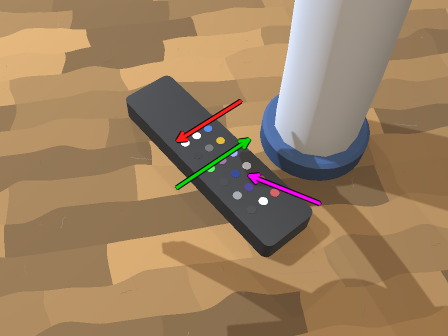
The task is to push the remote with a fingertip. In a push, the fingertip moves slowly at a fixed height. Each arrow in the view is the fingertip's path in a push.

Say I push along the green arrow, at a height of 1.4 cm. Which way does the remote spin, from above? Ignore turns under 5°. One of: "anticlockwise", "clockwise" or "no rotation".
anticlockwise
